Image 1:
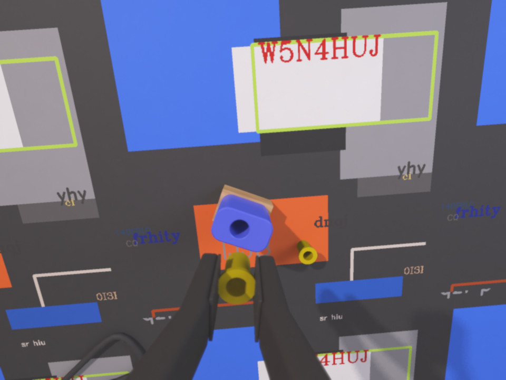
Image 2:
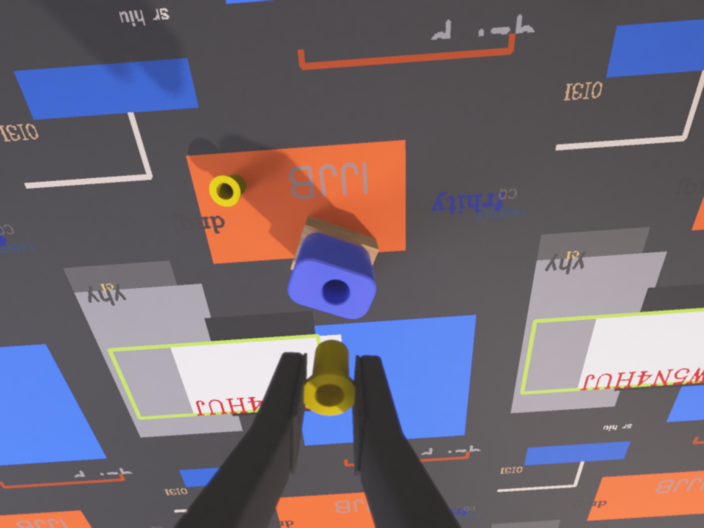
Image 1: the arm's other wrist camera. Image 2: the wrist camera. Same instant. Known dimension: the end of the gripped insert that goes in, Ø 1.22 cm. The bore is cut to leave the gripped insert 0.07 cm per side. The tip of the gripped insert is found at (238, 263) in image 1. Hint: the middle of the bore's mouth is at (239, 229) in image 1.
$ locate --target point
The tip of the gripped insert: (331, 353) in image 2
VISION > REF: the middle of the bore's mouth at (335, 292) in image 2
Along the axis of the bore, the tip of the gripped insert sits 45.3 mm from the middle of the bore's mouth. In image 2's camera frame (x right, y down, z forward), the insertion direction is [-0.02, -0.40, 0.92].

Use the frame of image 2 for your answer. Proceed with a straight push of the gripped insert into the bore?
Yes. It's lined up and straight, so guide it straight in.
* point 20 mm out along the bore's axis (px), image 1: (238, 241)
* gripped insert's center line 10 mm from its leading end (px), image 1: (237, 274)
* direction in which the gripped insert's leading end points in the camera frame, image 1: [-0.03, -0.21, 0.98]
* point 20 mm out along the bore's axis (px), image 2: (334, 314)
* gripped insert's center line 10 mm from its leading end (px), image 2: (330, 373)
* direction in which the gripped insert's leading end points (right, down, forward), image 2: [-0.02, -0.40, 0.92]
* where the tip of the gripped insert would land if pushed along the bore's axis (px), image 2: (335, 292)
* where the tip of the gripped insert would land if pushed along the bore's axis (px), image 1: (239, 229)
